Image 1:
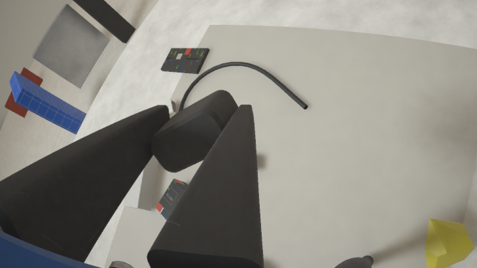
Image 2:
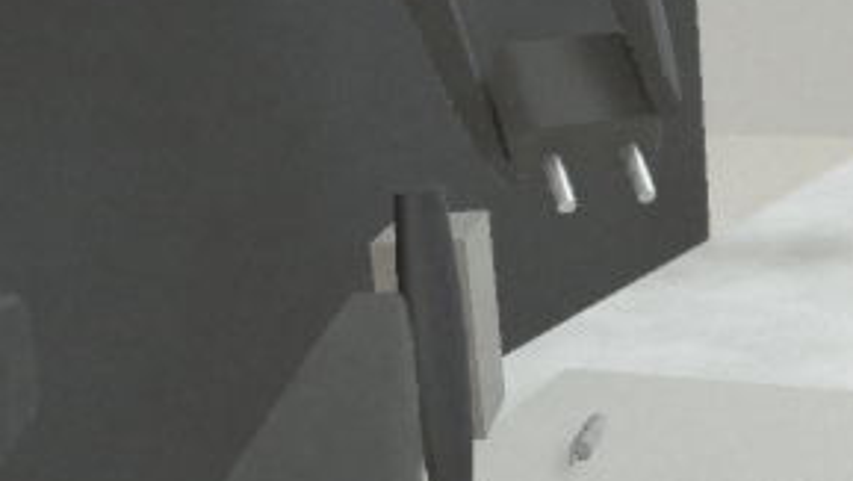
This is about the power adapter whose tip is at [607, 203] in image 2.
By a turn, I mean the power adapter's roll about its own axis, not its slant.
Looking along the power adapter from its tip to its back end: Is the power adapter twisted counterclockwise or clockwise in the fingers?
clockwise
